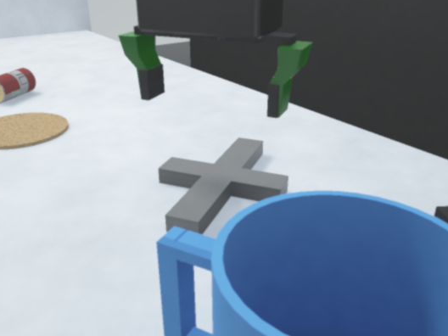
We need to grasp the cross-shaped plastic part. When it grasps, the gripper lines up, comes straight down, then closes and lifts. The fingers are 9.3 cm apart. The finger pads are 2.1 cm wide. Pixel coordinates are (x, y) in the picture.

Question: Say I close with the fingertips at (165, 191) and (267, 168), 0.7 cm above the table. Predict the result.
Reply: It's held firmly, and lifts cleanly.
